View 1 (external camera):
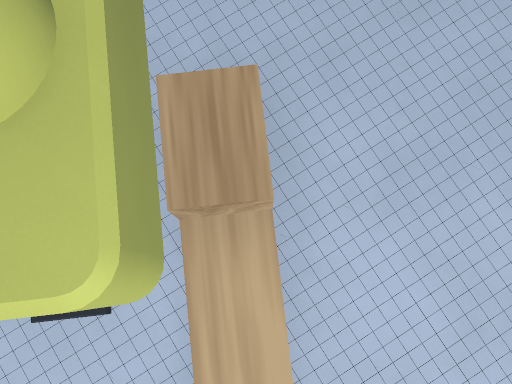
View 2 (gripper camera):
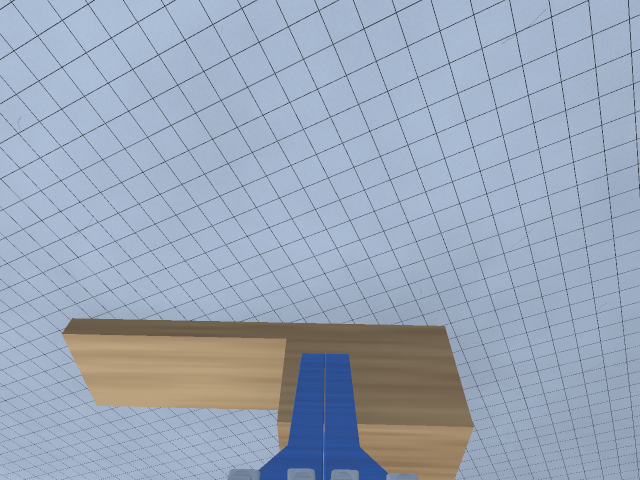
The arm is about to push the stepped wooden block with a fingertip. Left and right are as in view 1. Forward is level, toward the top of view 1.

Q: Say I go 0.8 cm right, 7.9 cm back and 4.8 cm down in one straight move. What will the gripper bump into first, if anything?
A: The table
